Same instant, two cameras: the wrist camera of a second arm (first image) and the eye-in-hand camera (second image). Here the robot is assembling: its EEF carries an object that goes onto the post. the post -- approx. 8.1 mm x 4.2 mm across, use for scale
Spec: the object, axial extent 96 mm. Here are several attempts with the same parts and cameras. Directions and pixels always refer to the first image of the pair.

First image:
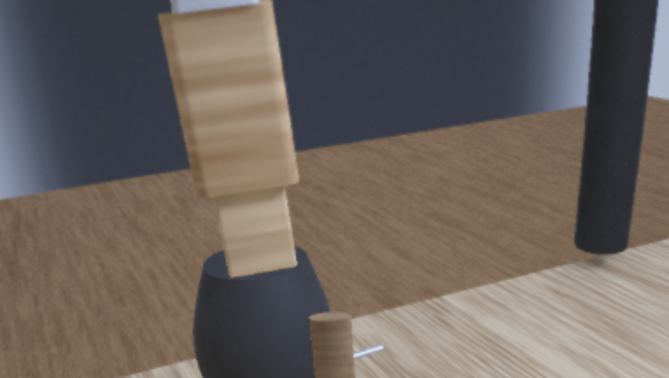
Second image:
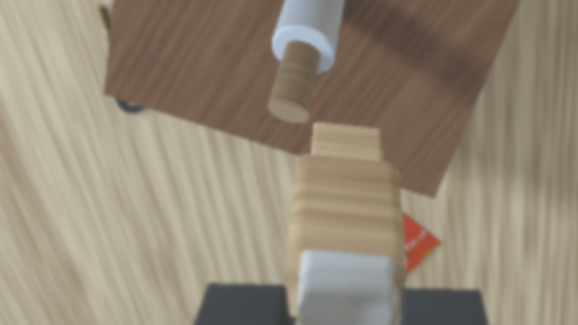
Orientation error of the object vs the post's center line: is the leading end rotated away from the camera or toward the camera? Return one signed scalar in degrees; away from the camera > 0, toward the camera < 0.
-1
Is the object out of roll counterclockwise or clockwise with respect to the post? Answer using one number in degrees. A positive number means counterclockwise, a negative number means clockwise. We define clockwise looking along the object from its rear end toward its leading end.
11
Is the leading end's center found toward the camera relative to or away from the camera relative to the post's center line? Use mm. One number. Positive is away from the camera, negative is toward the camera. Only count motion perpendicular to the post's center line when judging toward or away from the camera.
-1.5
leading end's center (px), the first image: (261, 265)
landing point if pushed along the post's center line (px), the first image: (269, 325)
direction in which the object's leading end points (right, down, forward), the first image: [0.11, 0.89, 0.45]

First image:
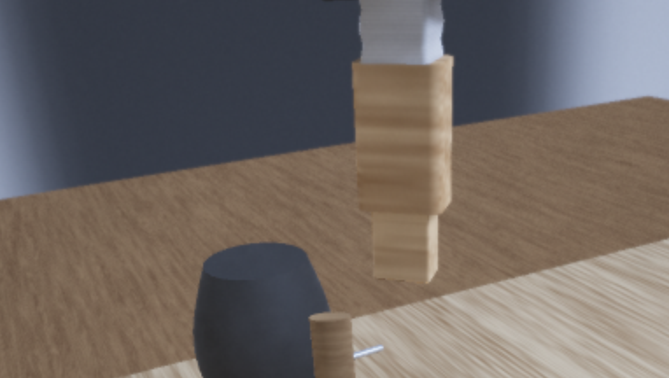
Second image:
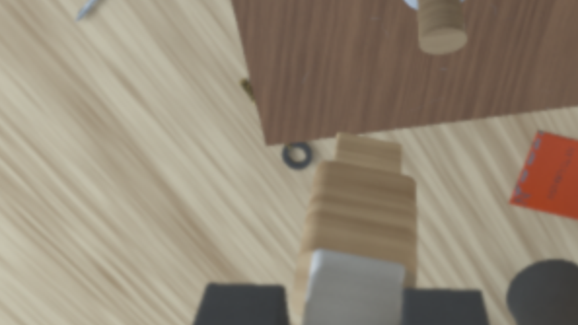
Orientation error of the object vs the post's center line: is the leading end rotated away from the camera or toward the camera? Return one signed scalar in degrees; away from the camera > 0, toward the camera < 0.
0
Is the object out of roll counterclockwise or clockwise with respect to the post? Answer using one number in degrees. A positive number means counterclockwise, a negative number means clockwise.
-19
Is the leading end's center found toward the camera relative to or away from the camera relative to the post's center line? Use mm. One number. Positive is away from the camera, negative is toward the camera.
18.8
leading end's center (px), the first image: (406, 274)
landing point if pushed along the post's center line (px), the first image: (406, 275)
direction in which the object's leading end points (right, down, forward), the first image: [0.03, 0.89, 0.46]

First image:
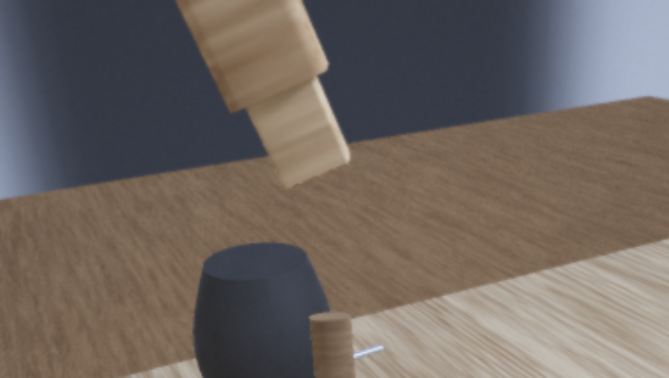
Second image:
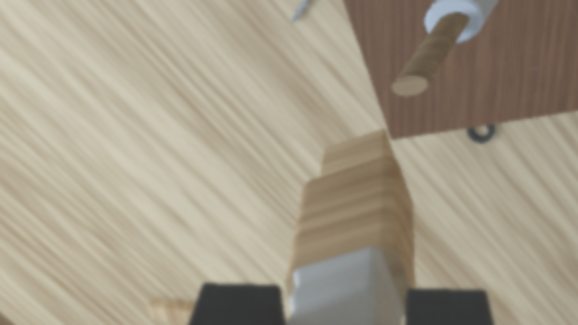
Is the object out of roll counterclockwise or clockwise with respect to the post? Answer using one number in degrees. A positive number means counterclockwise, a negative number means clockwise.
0
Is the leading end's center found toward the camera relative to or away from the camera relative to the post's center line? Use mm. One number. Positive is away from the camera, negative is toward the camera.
0.0
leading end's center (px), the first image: (318, 171)
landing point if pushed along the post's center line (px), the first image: (330, 316)
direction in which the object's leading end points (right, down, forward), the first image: [0.38, 0.82, 0.43]
